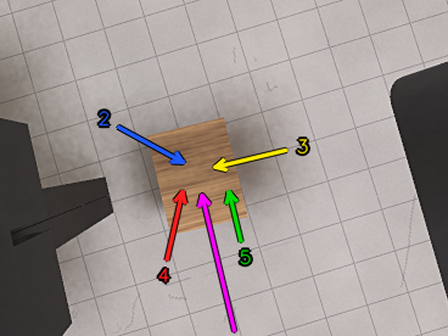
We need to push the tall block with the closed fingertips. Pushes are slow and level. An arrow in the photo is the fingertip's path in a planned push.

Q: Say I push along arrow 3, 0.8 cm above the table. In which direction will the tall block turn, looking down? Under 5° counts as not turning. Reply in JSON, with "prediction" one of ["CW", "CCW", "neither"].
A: {"prediction": "neither"}
